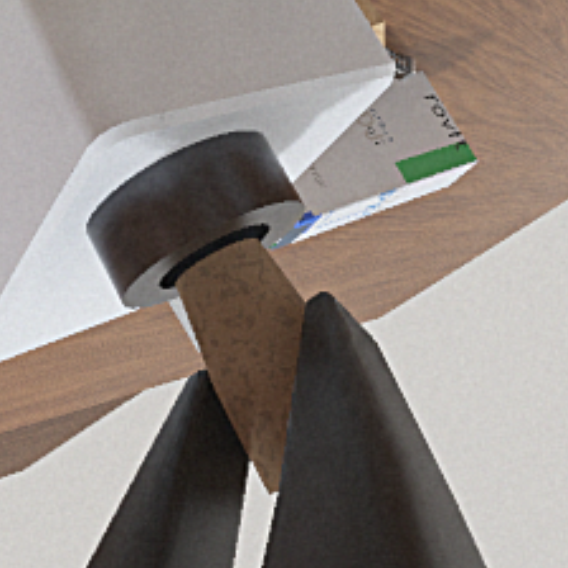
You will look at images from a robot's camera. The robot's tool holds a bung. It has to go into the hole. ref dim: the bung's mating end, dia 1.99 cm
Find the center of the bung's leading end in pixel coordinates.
(217,263)
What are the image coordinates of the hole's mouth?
(214,257)
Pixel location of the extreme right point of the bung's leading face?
(259,240)
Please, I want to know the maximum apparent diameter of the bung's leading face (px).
94 px
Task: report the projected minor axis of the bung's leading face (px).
21 px
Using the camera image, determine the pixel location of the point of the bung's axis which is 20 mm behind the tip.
(278,373)
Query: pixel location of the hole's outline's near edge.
(207,243)
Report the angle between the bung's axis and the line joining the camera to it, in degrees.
77°
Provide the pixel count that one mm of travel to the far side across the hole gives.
1.4
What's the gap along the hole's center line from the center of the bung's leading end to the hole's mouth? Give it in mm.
1.1 mm
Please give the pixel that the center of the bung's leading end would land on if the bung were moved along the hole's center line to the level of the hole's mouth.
(214,257)
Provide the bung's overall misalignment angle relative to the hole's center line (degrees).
0°
